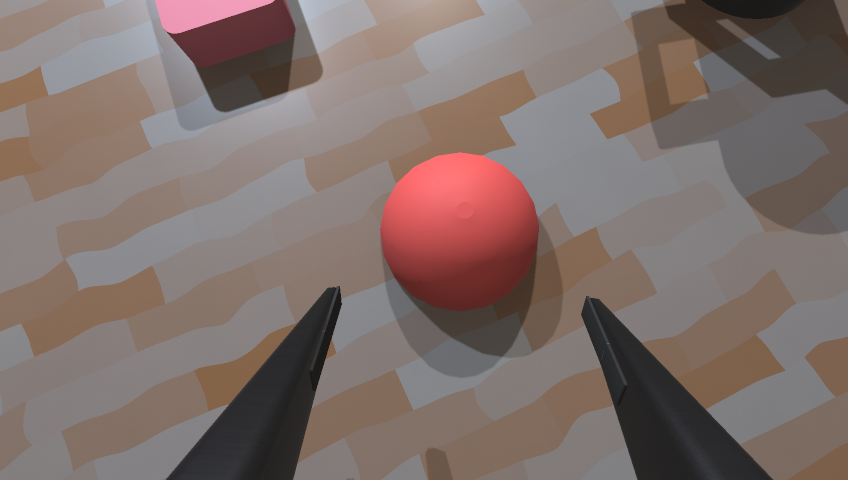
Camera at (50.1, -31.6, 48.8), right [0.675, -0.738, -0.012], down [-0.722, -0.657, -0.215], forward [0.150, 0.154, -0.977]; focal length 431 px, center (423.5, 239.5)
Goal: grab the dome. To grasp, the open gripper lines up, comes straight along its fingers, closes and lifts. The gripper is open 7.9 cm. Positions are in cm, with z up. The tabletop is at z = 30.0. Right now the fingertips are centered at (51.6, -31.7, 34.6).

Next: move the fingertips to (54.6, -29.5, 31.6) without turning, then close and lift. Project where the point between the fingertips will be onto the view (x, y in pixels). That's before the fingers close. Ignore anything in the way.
(462, 217)

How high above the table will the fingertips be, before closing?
1.6 cm

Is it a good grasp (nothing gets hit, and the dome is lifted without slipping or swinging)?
Yes.
